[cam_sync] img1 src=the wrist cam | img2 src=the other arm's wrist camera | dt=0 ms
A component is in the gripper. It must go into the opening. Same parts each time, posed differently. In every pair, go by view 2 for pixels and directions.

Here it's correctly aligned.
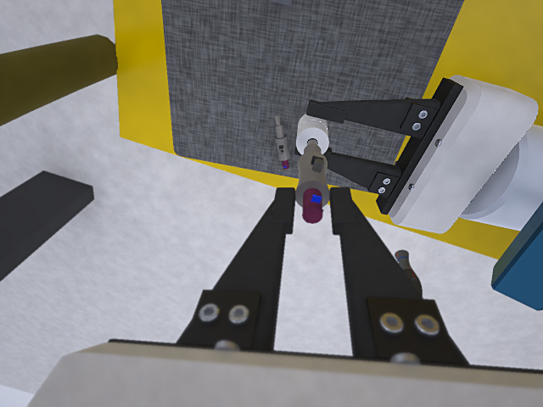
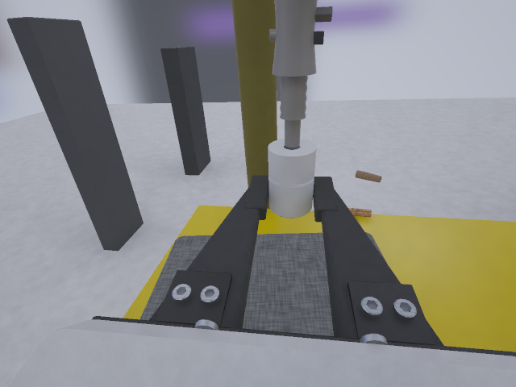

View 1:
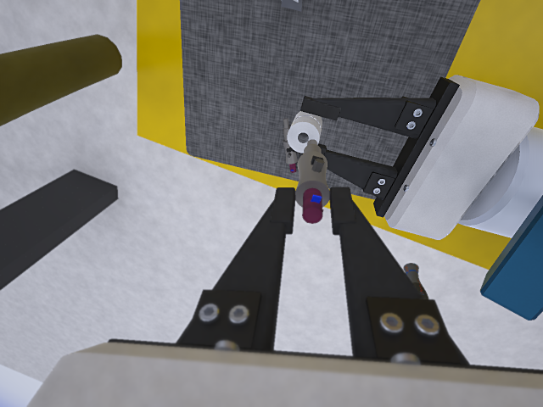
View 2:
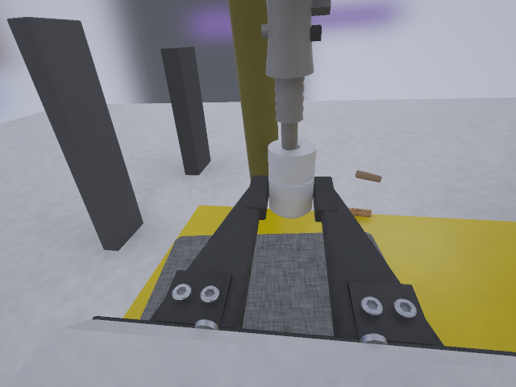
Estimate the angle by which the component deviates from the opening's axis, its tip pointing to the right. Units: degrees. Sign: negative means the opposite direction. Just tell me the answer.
1
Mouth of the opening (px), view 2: (292,146)
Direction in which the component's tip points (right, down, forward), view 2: [0.07, 0.80, 0.60]
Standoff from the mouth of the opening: 2.6 mm

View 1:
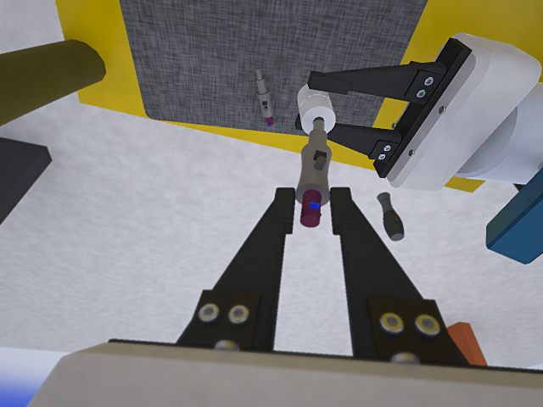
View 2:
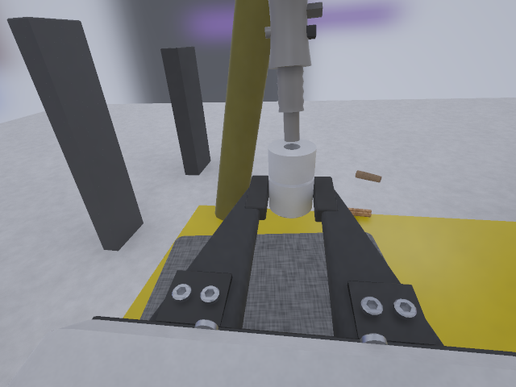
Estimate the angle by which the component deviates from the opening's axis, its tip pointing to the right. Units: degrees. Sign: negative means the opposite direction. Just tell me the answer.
3
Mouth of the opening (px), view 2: (292,146)
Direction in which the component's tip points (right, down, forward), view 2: [0.07, 0.93, 0.36]
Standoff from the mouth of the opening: 2.7 mm

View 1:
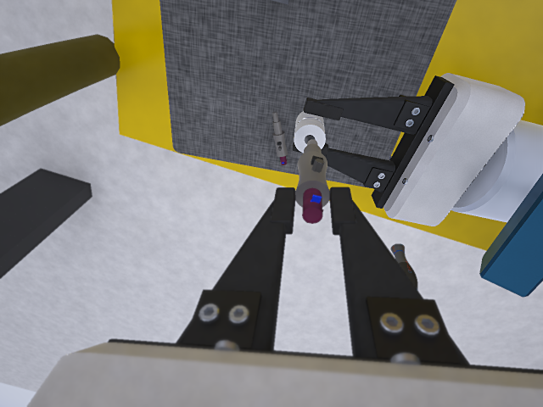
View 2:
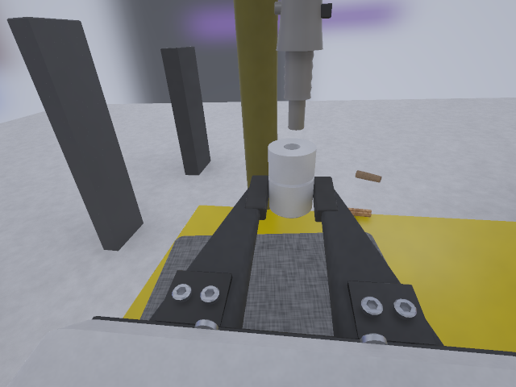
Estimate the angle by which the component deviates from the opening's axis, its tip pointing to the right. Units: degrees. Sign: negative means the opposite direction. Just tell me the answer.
-1
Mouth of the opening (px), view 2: (292,146)
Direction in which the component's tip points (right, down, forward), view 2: [0.03, 0.86, 0.51]
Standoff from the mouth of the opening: 8.5 mm

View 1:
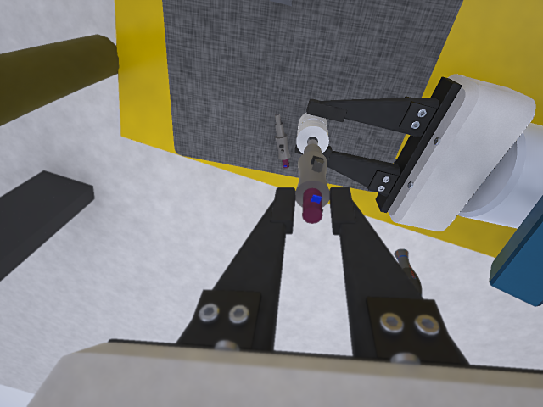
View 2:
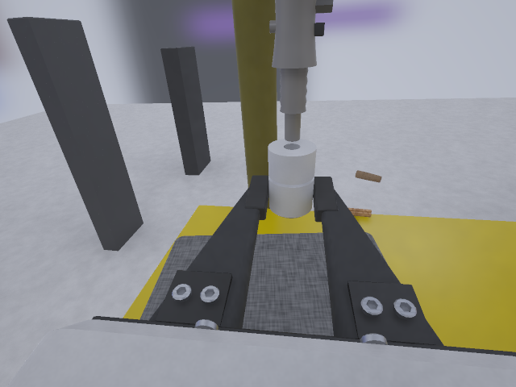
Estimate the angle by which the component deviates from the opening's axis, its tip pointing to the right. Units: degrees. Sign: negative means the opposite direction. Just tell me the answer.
0
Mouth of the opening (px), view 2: (292,146)
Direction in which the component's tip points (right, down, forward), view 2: [0.04, 0.85, 0.52]
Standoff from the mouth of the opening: 3.3 mm

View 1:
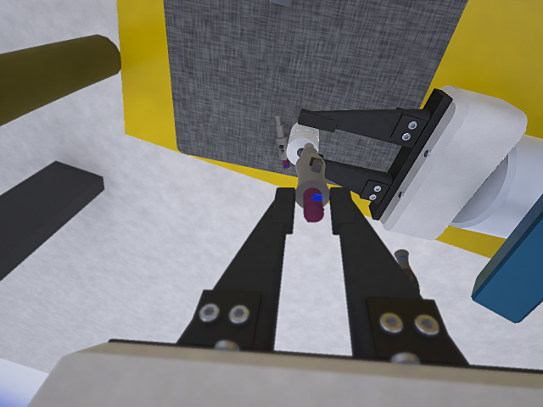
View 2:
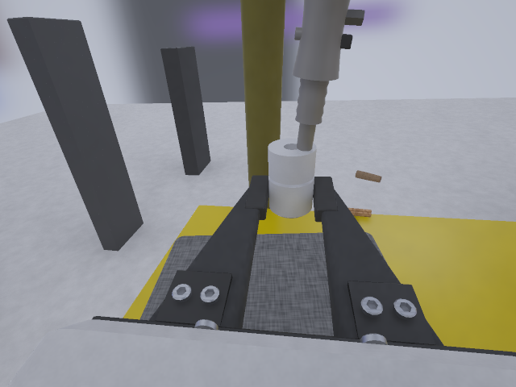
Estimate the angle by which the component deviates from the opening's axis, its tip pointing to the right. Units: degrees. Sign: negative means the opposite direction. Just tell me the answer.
-5
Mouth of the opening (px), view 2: (292,146)
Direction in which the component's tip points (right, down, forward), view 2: [-0.04, 0.82, 0.57]
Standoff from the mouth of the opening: 0.6 mm
